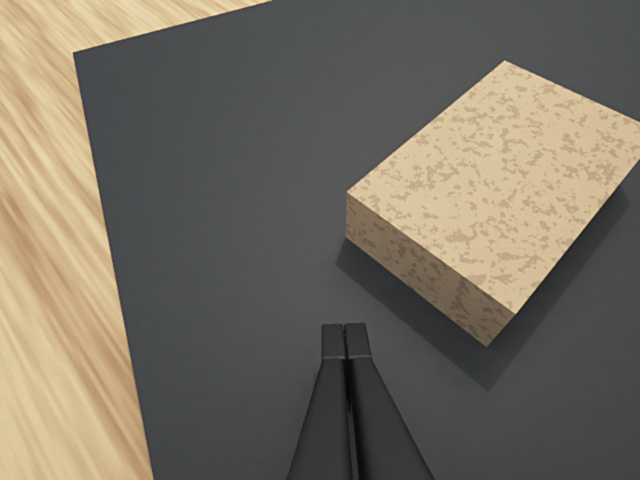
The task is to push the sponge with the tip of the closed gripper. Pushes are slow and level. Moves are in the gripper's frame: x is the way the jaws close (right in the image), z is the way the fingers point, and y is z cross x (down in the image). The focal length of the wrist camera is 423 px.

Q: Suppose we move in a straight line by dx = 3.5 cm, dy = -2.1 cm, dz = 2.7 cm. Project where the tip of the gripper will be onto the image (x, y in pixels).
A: (440, 248)

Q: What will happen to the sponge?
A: It slides along with almost no turn.

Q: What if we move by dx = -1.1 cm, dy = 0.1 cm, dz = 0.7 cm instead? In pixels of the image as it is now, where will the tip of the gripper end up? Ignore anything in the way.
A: (307, 341)

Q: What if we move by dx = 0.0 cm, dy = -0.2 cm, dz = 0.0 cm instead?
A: (344, 342)
